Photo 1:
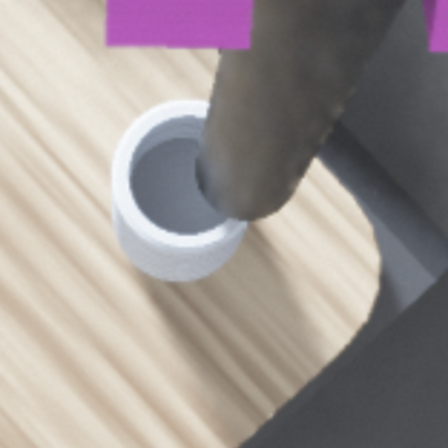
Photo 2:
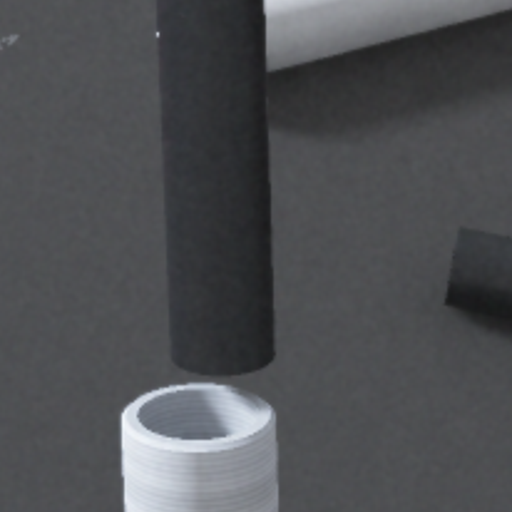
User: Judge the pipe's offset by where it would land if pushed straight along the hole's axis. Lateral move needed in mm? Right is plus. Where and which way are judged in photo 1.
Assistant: -5 mm
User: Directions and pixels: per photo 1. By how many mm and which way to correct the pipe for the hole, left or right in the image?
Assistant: 5 mm left
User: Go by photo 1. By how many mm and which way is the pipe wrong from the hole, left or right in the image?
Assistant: 5 mm right
